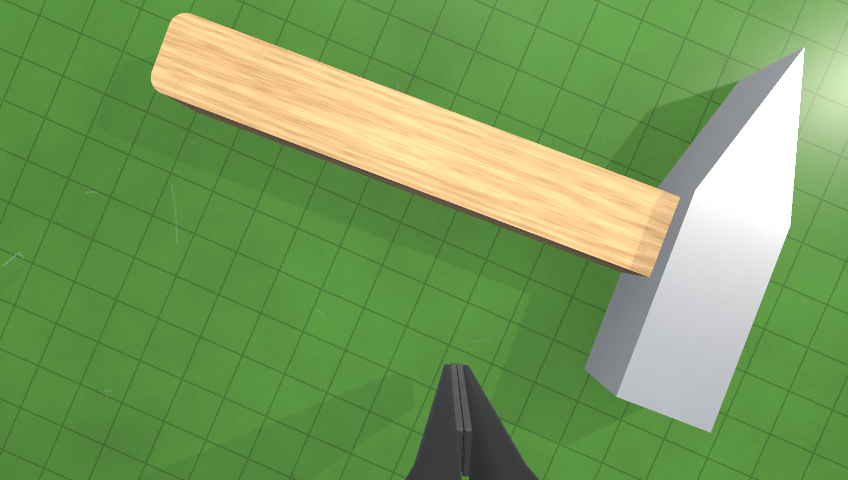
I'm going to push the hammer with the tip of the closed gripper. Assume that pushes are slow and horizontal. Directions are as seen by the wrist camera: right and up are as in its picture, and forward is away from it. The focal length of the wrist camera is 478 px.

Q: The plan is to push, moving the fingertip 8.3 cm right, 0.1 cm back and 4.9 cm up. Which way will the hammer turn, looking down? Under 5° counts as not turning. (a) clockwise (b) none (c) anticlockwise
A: b

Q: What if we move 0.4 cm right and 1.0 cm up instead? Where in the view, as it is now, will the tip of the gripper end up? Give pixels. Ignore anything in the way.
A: (466, 350)

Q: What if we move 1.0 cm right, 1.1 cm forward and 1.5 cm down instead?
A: (481, 413)
